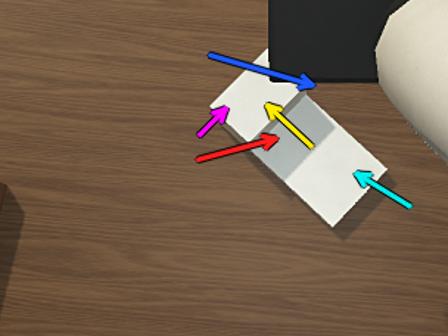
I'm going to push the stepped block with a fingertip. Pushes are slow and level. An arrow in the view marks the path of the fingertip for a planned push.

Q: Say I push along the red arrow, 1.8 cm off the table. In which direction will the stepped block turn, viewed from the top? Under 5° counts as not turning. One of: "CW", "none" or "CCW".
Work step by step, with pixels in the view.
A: The push goes from (198, 159) to (275, 138).
In the view, it goes mostly right.
The center of mass is at (281, 124).
The push's line passes below the center of mass.
Pushing right, below the center of mass, turns it counterclockwise.
Answer: CCW
